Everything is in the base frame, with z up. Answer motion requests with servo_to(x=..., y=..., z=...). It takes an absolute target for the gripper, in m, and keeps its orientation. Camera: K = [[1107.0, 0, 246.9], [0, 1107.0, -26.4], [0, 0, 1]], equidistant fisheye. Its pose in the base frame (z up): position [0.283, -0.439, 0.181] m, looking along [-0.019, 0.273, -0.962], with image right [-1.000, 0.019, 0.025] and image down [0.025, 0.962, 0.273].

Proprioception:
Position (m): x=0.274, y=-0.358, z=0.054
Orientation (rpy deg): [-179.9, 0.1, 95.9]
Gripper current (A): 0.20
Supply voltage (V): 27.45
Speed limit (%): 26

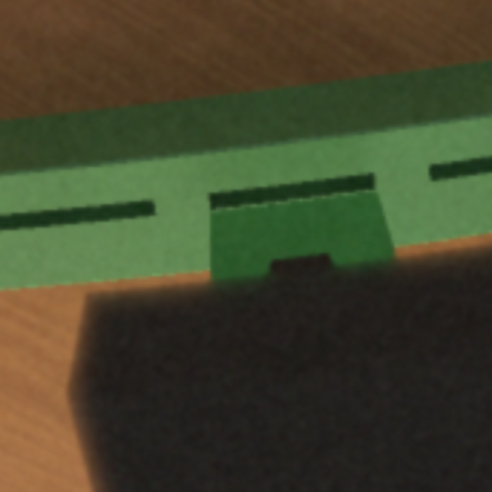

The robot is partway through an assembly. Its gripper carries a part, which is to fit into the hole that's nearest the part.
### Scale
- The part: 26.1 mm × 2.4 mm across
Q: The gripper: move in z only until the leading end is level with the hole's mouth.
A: servo_to(x=0.274, y=-0.358, z=0.048)
